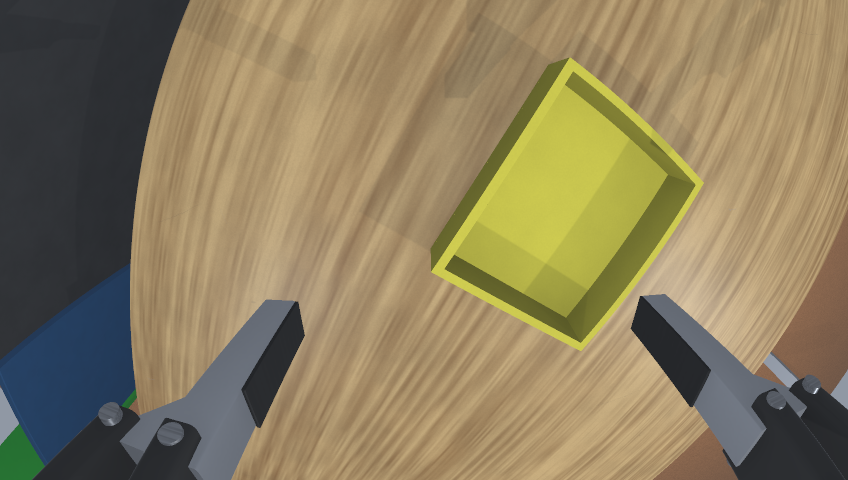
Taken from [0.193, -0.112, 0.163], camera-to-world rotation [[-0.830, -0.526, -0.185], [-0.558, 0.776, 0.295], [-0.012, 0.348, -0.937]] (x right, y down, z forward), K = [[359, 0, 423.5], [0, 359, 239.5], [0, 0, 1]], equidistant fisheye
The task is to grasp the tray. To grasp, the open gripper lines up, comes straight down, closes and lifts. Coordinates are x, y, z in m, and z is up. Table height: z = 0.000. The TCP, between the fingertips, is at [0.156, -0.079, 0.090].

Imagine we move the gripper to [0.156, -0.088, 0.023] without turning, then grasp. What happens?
It's held firmly, and lifts cleanly.

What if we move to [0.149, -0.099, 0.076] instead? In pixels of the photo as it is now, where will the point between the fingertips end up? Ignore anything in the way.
[536, 252]

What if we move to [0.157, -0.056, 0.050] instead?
[423, 305]

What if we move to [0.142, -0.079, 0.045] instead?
[492, 271]

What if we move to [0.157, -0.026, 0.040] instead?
[384, 343]
